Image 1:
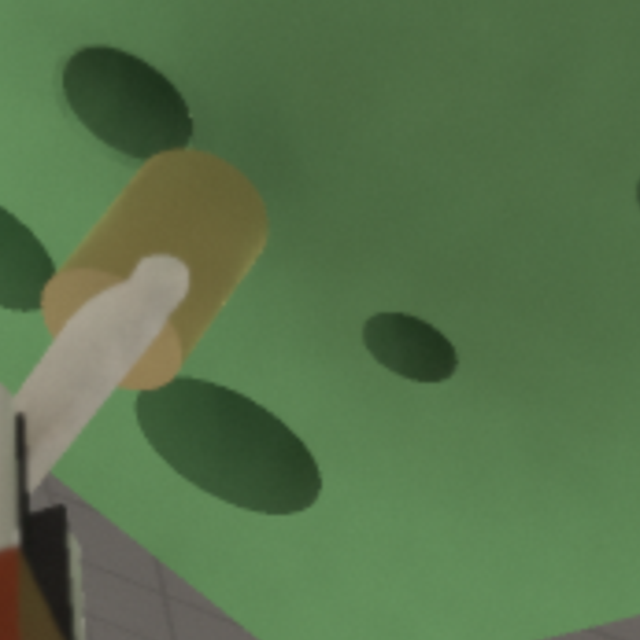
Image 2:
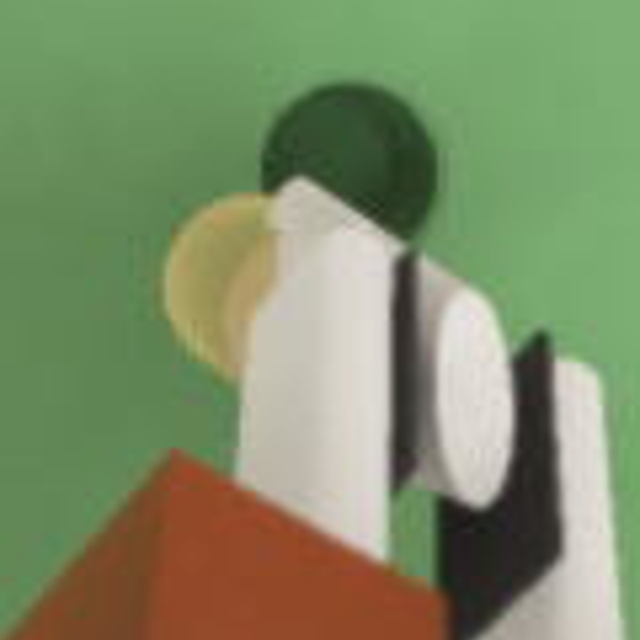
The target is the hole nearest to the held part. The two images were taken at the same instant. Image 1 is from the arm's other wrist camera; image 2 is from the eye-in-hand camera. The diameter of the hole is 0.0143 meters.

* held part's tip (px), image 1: (203, 206)
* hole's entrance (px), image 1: (122, 110)
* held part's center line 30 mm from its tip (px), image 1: (42, 420)
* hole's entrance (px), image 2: (352, 174)
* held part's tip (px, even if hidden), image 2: (250, 283)
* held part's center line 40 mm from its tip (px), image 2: (428, 375)
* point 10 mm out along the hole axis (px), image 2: (384, 171)
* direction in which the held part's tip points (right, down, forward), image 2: [-0.33, -0.19, 0.93]
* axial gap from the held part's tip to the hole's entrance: 8.1 mm
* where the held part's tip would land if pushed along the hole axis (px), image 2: (229, 280)
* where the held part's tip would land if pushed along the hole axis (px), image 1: (242, 148)

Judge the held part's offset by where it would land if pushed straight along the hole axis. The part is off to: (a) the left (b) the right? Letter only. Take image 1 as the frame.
b

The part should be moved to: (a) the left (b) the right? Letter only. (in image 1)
a

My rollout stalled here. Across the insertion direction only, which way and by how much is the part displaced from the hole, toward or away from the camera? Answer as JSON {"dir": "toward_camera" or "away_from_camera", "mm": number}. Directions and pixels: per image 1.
{"dir": "toward_camera", "mm": 5.7}

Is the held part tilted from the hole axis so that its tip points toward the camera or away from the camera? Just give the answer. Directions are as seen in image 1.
away

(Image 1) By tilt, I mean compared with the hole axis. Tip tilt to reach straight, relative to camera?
7° toward the camera.
